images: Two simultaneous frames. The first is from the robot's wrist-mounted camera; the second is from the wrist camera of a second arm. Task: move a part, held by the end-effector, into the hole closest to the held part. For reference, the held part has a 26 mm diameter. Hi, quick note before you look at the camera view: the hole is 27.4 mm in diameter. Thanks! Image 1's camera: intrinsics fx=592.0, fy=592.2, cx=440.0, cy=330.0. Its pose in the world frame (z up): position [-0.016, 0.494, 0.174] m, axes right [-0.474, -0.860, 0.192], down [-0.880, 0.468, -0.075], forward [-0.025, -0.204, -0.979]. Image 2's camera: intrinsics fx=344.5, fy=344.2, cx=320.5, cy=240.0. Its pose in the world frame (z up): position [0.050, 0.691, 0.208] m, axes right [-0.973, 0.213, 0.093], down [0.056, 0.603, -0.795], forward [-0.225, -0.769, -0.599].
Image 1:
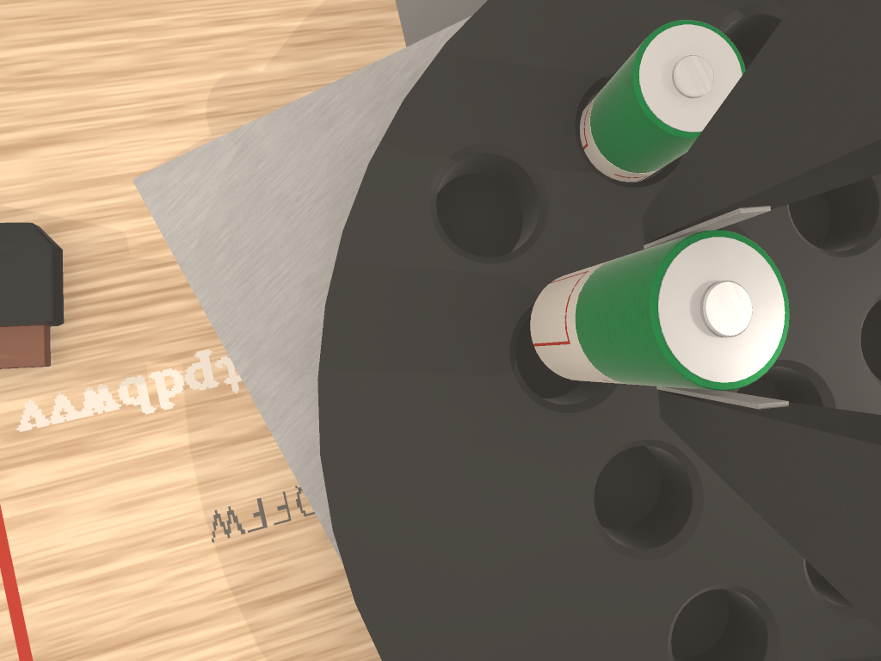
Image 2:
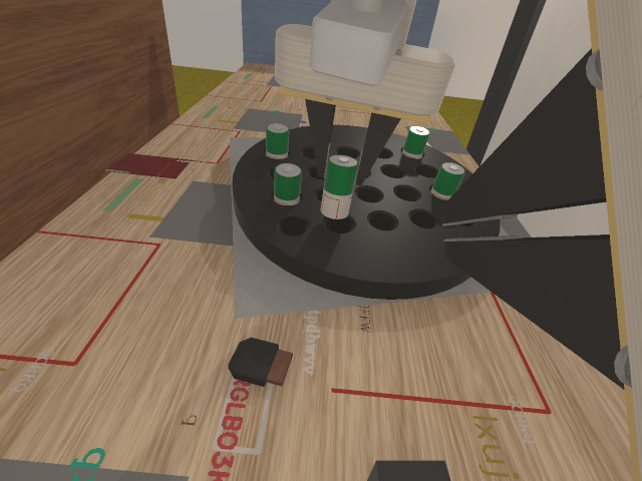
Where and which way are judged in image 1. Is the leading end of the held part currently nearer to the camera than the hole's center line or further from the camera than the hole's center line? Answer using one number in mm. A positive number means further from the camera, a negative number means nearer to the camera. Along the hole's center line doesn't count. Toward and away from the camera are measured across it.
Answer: -1
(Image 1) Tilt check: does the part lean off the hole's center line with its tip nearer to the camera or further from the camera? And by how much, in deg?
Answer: Nearer, 7°
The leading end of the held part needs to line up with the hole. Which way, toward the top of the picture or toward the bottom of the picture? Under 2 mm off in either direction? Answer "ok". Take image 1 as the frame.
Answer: Down
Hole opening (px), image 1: (569, 352)
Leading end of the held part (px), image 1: (579, 326)
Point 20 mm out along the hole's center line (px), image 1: (597, 353)
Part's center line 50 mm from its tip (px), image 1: (723, 309)
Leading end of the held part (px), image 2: (334, 211)
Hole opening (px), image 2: (339, 222)
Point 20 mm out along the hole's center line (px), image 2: (342, 205)
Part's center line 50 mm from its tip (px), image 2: (343, 160)
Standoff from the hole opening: 11 mm
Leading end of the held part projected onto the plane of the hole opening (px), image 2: (332, 221)
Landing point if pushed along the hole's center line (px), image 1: (565, 328)
